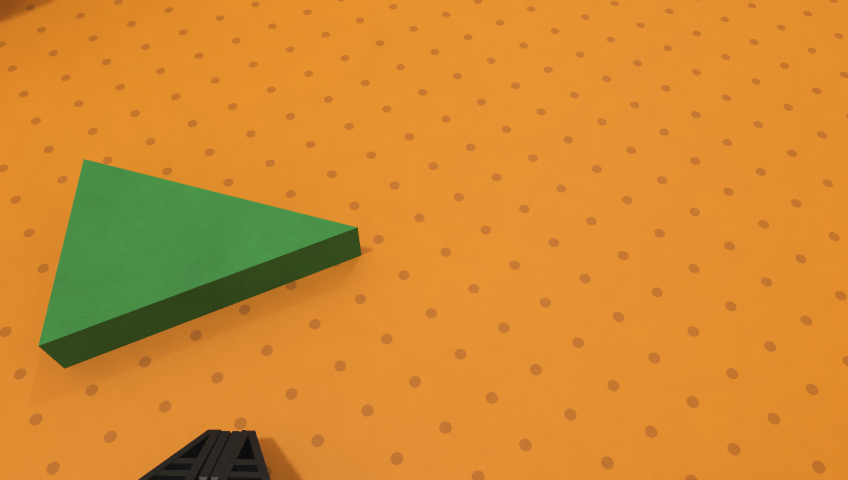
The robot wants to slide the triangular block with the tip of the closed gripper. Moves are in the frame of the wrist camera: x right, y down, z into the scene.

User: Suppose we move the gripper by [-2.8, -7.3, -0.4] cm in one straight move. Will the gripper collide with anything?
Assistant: No

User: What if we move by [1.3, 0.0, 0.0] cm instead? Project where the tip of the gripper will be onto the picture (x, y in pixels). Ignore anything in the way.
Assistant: [290, 449]

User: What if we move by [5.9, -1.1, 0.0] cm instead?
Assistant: [492, 400]

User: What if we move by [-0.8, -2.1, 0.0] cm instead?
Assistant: [199, 359]
